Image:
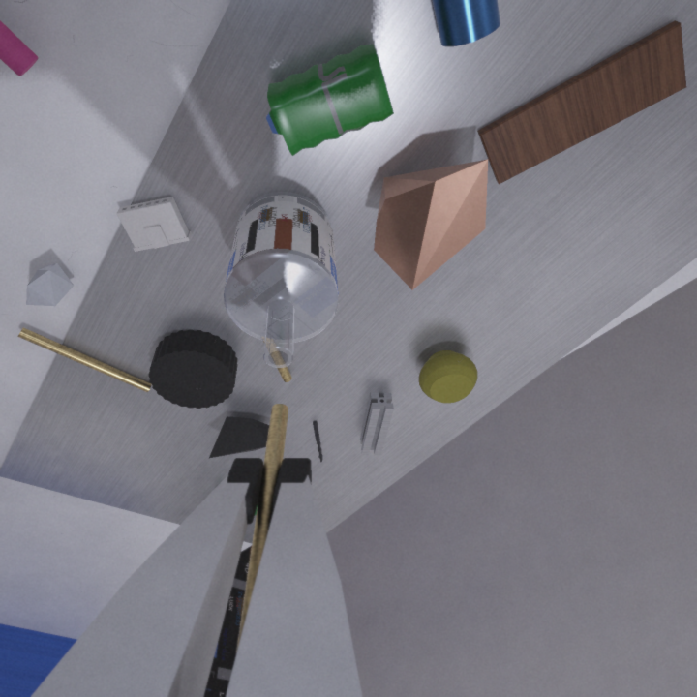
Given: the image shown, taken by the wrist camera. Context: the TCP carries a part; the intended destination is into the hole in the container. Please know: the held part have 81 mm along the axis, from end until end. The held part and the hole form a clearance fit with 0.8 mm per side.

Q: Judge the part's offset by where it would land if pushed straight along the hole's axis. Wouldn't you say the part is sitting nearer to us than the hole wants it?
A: No

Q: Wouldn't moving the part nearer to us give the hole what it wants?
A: Yes

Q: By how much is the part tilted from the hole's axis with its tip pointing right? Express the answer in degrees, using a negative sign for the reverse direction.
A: +4
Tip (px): [280, 409]
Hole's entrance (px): [278, 358]
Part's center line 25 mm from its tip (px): [272, 466]
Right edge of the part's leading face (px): [288, 409]
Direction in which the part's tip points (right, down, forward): [0.00, -0.68, 0.74]
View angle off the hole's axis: 44 degrees
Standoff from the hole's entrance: 23.5 mm
